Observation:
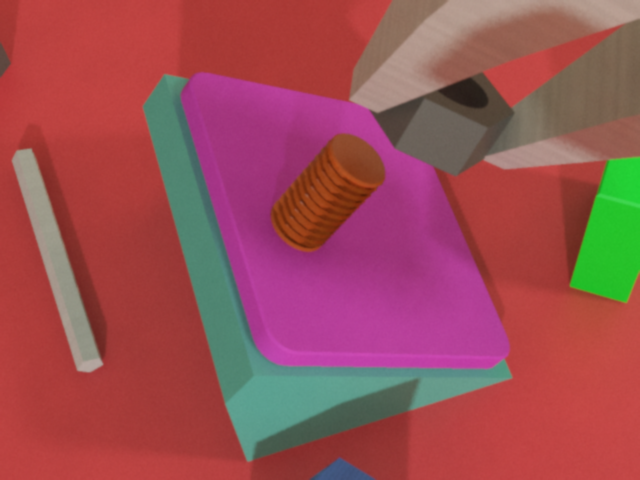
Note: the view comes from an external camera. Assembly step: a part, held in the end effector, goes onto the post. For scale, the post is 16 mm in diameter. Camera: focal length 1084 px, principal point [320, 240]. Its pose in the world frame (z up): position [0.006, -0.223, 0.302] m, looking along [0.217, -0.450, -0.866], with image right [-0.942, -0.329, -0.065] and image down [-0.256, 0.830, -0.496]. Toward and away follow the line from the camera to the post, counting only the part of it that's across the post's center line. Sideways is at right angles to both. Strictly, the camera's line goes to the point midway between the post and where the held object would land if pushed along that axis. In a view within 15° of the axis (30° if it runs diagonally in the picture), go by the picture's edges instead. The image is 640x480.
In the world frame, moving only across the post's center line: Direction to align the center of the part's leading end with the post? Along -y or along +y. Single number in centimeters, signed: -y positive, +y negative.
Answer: -0.09

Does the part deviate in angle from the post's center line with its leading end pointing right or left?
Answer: Right

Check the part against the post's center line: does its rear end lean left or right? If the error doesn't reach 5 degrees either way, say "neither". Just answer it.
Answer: Left

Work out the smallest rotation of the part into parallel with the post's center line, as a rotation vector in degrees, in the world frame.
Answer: [-5, -8, -7]

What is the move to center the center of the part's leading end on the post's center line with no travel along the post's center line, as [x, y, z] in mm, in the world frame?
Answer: [6.4, 0.9, 4.5]

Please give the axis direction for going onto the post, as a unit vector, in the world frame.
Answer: [0.50, 0.37, -0.79]

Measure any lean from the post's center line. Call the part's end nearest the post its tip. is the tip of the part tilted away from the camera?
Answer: no

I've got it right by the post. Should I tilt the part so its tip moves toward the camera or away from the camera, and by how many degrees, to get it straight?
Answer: Tip away from the camera, 5°
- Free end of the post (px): [359, 158]
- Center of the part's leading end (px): [425, 133]
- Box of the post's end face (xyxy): [332, 133, 385, 183]
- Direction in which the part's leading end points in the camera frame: [-0.42, 0.72, 0.55]
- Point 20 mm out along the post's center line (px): [411, 101]
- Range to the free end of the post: 24.7 cm
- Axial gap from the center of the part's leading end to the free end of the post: 1.44 cm
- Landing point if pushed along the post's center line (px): [387, 172]
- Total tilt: 12 degrees
